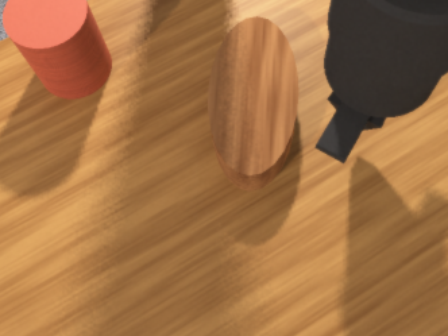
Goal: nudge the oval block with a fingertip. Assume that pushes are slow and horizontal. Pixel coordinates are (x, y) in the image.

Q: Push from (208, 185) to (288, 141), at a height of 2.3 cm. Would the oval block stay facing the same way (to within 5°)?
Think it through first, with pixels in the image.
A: In the image, it goes mostly right.
The center of mass is at (253, 101).
The push's line passes below the center of mass.
Pushing right, below the center of mass, turns it counterclockwise.
Answer: No.
